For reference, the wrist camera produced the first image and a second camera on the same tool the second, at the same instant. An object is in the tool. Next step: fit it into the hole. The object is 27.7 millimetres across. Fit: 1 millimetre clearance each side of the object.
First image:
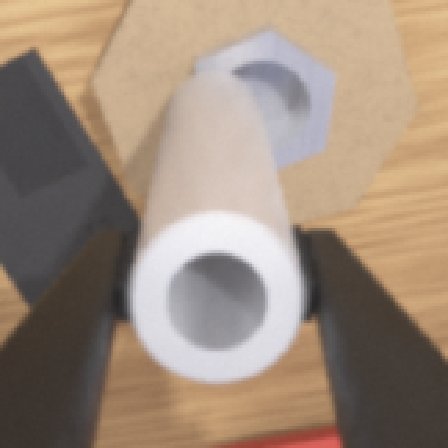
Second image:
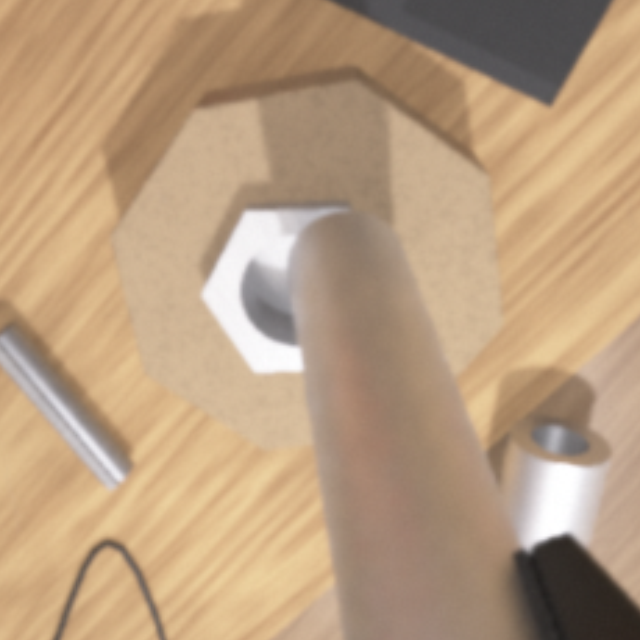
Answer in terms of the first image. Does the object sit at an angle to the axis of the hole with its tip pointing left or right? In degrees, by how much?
Left, 1°
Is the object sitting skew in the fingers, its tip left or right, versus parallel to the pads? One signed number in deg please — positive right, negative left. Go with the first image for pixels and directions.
0
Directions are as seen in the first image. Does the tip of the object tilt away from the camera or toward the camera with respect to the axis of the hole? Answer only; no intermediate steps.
Away
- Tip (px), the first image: [214, 116]
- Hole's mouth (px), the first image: [261, 107]
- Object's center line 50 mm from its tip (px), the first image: [214, 161]
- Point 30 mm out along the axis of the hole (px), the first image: [267, 150]
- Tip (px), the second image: [344, 263]
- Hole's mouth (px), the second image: [299, 293]
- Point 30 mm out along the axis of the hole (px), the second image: [295, 343]
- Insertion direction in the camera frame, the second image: [0.08, -0.37, 0.92]
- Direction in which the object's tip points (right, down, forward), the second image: [-0.04, -0.51, 0.86]
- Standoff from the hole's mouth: 4.8 mm
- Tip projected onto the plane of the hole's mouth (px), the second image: [344, 257]
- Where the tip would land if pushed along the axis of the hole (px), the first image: [214, 110]
